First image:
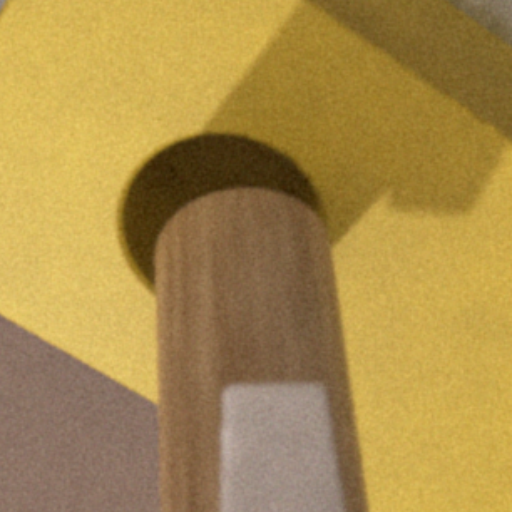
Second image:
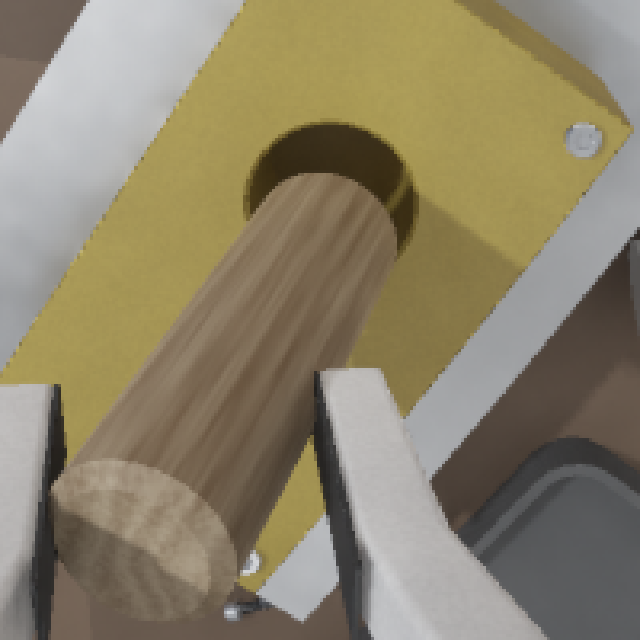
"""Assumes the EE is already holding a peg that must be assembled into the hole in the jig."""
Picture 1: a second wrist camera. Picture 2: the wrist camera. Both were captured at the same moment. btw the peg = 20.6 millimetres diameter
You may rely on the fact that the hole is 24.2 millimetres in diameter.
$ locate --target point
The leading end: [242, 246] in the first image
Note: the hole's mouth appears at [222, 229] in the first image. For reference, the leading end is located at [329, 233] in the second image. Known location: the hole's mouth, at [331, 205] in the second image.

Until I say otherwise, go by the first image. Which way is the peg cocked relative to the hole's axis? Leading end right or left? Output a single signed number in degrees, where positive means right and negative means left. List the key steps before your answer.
Leading end at [242, 246]
20 mm back along its center line: [252, 367]
If it were straight, that would be at [229, 336]
The difference has a component of 27.9 px right
At about 9.31 px/mm, that's 27.9 / 9.31 = 3.0 mm
Its rear end leans asin(3.0 / 20) = 9° that way, so its leading end points left
Final answer: -9
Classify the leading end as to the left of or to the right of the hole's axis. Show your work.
Leading end at [242, 246], hole at [222, 229]
Gap along the axis ≈ 4.1 mm
Pushed straight in, it lands at [245, 229]
Its miss has a component of 22.9 px right
Scale that way ≈ 8.36 px/mm
Offset = 22.9 / 8.36 = 2.7 mm
Final answer: right
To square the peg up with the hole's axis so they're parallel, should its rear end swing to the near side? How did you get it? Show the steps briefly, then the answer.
If it were straight, the peg would be seen about 29° from end-on
It's seen about 41° from end-on
Its rear end leans 41 - 29 = 12° to the far side, so its leading end points to the near side
Final answer: yes
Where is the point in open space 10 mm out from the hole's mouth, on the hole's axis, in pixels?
[214, 270]
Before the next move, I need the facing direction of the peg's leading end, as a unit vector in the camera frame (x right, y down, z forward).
[-0.07, -0.72, 0.69]
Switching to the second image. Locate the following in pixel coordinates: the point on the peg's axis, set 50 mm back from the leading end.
[210, 428]
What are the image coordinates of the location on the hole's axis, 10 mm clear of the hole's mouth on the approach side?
[327, 228]
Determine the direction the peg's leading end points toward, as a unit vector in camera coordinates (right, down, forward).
[0.35, -0.44, 0.83]
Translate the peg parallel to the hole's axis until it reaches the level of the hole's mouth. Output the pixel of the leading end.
[331, 223]
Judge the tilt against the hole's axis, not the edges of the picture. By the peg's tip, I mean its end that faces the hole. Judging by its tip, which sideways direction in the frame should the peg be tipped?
Left
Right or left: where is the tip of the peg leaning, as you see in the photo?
right
